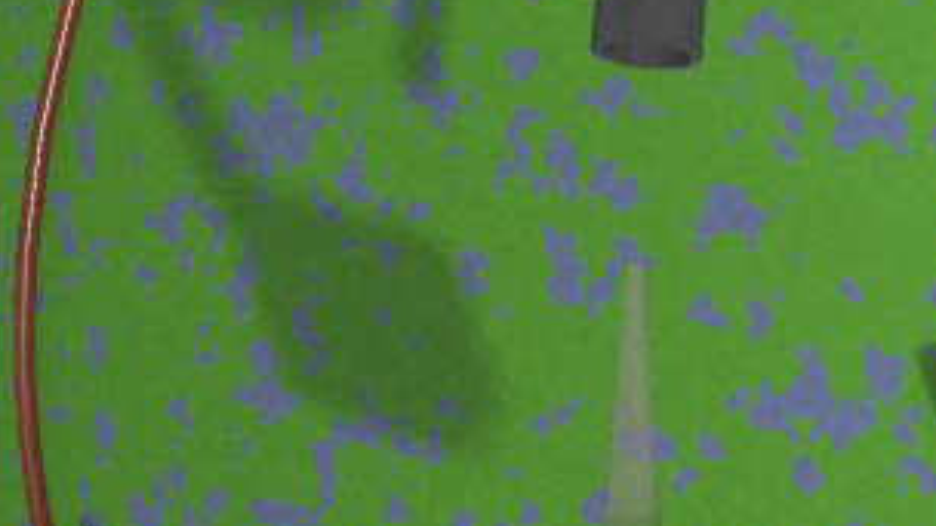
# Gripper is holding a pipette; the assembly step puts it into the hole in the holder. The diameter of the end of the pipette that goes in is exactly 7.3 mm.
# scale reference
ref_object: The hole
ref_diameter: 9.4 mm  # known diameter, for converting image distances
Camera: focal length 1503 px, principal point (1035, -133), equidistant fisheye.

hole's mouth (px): (646, 54)
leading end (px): (635, 262)
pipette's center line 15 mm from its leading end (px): (632, 408)
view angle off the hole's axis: 75 degrees
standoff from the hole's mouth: 22 mm
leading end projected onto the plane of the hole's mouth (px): (649, 58)
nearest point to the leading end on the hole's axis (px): (631, 260)

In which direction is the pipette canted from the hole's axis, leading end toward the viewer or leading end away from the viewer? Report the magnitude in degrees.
1 degree away

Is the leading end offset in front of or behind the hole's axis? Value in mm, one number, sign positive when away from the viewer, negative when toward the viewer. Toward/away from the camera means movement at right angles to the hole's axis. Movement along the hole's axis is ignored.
1

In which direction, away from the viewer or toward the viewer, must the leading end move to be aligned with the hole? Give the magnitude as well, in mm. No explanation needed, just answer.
1 mm toward

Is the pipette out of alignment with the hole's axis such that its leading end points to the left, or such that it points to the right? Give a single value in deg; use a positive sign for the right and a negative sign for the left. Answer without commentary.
-2

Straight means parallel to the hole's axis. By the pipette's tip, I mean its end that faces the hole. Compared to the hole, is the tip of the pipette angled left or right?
Left.
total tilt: 2 degrees
